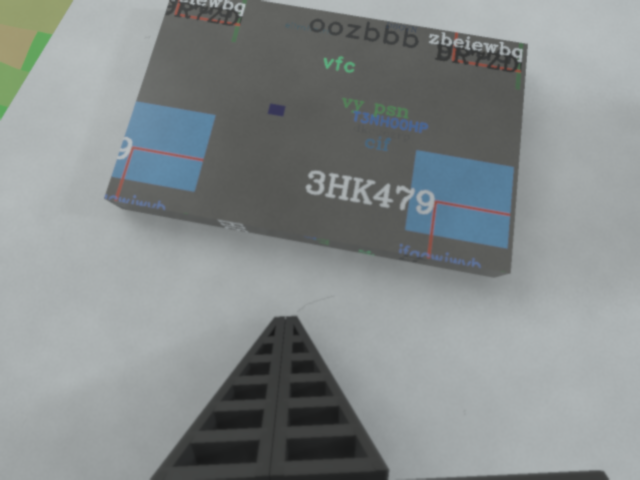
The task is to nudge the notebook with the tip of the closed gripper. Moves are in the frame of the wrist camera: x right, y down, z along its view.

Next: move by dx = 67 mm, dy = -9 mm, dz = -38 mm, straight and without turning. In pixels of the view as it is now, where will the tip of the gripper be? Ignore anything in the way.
(574, 326)

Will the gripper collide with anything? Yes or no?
No
